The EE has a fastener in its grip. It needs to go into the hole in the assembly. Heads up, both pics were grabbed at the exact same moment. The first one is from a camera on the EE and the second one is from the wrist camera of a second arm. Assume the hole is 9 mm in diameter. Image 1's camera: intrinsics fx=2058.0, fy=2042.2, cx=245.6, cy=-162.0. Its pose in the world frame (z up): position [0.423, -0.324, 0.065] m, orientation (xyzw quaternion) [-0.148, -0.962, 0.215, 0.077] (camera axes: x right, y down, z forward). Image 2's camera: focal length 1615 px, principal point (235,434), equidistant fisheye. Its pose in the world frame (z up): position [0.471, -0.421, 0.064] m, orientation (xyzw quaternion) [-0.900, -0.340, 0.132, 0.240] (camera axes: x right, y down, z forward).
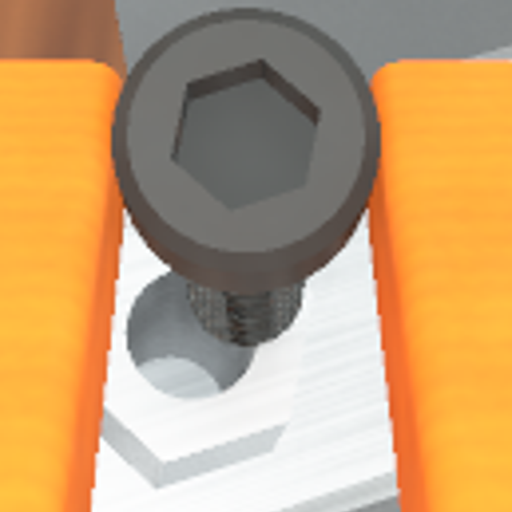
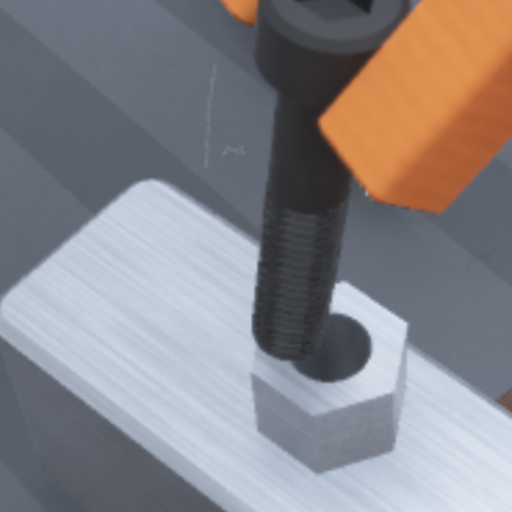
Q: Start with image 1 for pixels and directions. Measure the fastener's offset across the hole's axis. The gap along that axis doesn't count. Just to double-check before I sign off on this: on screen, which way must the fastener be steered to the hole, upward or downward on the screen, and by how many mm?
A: Downward, 3 mm
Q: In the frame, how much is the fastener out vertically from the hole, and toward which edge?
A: 3 mm, toward the top edge
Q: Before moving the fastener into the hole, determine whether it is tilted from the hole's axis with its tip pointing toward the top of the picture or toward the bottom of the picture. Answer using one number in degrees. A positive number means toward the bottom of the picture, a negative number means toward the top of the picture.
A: -5.4
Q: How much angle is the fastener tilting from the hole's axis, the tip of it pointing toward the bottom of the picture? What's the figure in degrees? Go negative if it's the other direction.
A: -5.4
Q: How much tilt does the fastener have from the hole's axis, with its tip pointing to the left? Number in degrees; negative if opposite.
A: -4.8
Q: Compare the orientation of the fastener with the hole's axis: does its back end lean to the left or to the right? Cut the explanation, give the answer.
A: left
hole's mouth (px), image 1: (192,332)
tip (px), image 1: (246,289)
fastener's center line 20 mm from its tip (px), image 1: (246,241)
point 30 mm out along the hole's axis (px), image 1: (225,213)
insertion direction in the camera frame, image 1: [-0.08, 0.44, 0.90]
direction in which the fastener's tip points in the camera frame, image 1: [0.00, 0.35, 0.94]
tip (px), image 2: (288,331)
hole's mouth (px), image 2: (329,346)
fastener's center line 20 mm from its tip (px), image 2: (304,215)
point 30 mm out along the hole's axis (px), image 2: (320,158)
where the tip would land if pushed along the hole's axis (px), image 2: (288,334)
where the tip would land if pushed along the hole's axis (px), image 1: (245,291)
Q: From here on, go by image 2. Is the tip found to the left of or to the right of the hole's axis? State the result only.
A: left
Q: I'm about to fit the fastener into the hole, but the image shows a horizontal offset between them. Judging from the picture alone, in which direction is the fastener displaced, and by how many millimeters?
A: Left, 4 mm.
